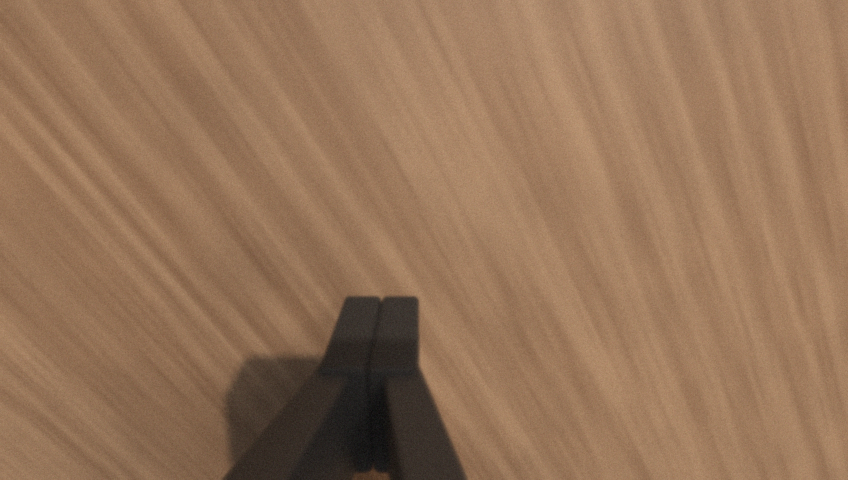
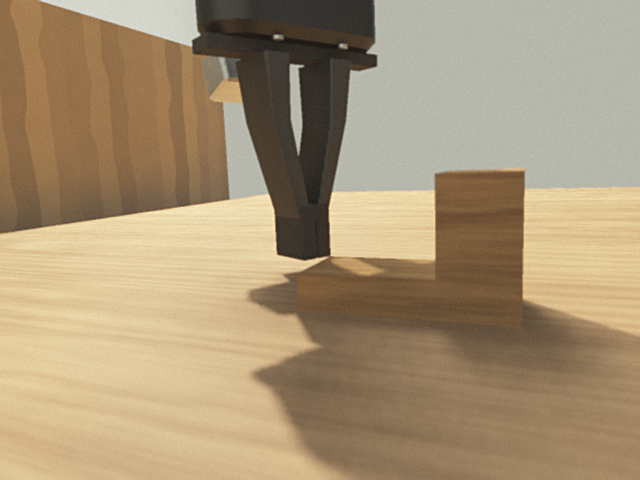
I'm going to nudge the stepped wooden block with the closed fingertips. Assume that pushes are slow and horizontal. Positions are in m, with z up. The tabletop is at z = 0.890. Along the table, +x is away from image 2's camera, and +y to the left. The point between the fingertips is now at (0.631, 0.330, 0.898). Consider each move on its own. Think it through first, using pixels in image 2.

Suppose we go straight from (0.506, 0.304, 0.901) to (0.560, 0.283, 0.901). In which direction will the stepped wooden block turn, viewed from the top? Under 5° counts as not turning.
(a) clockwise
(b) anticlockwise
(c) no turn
Center of mass: (442, 257)
Path: (398, 336) to (438, 279)
The line of the push goes through the center of mass.
That leaves almost no lever to turn it.
Answer: c

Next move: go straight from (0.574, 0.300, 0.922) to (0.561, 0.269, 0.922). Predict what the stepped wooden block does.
Center of mass: (442, 257)
Path: (379, 215) to (481, 215)
The line of the push goes through the center of mass.
That leaves almost no lever to turn it.
Answer: It slides along with almost no turn.
